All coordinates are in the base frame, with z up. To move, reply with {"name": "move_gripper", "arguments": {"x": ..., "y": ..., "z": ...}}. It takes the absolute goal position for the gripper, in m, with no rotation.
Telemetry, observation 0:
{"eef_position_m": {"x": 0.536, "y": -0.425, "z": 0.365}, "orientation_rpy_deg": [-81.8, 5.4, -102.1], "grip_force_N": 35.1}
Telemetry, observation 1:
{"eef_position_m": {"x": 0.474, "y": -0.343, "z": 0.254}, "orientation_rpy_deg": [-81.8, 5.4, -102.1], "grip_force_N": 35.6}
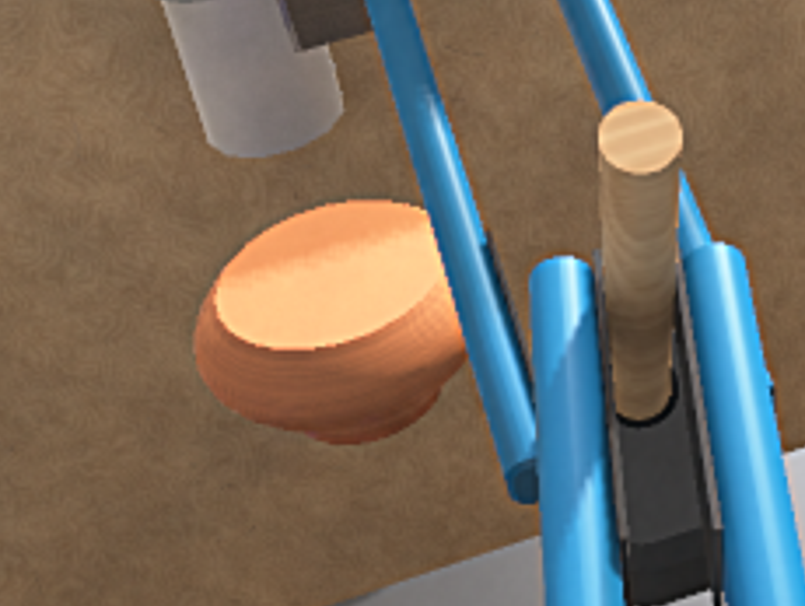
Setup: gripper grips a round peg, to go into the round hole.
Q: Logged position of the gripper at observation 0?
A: {"x": 0.536, "y": -0.425, "z": 0.365}
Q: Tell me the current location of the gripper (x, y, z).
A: {"x": 0.474, "y": -0.343, "z": 0.254}
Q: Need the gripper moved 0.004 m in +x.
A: {"name": "move_gripper", "arguments": {"x": 0.478, "y": -0.343, "z": 0.254}}
